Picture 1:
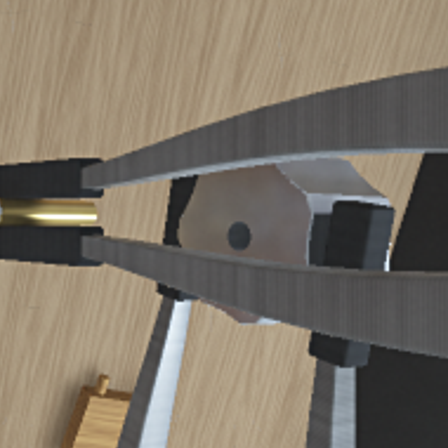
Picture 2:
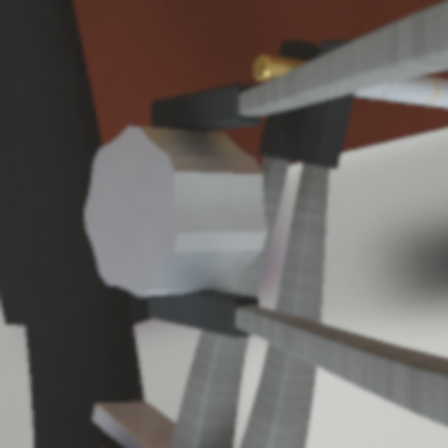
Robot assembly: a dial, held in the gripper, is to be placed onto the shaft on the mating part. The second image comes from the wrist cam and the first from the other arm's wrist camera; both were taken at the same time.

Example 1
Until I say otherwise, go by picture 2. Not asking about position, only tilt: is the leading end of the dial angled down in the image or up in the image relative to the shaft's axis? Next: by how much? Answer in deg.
0 deg
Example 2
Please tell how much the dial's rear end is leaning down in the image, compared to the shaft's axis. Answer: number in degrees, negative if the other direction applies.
0
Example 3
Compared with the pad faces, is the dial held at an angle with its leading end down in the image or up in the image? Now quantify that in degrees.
0 deg
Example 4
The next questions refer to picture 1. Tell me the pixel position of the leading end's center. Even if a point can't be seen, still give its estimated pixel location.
[239, 236]
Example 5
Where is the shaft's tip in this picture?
[91, 213]
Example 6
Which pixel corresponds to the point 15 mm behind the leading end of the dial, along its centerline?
[290, 237]
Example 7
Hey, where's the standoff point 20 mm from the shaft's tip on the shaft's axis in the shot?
[157, 214]
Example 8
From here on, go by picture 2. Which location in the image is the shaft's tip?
[259, 67]
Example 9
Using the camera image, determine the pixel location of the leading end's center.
[213, 211]
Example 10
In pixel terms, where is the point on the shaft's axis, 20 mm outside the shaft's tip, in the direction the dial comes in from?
[191, 58]
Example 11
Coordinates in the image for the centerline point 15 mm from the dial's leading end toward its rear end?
[159, 211]
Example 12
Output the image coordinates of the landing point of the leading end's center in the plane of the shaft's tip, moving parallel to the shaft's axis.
[253, 211]
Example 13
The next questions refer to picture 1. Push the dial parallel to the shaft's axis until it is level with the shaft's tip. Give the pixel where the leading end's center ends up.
[194, 236]
